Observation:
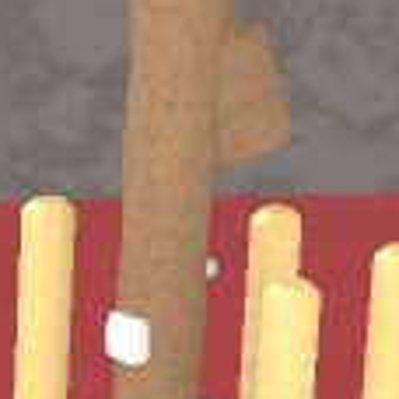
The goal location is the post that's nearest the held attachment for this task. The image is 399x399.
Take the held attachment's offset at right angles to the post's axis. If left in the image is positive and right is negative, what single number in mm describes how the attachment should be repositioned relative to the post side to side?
-4.4 mm

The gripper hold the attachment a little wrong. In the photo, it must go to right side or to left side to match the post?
Right side

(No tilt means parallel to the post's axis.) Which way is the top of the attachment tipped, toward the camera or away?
away

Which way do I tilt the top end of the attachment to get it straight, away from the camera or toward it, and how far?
Toward the camera, 3.2 degrees

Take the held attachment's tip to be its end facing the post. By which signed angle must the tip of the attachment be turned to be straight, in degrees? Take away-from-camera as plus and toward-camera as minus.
+3.2°

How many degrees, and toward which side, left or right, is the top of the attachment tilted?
20.3 degrees, left

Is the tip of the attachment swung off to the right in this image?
Yes.

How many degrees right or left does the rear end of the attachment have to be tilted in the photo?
20.3° right.
